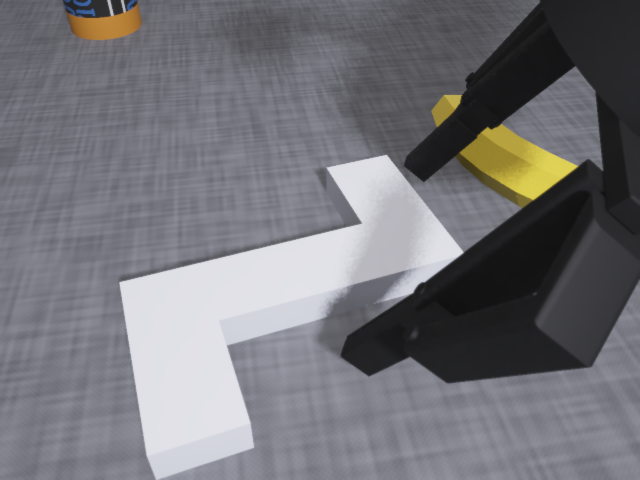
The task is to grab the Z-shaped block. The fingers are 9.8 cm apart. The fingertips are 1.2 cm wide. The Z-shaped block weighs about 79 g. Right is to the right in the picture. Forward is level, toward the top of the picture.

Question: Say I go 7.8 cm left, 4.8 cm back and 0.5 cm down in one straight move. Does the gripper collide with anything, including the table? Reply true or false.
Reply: true
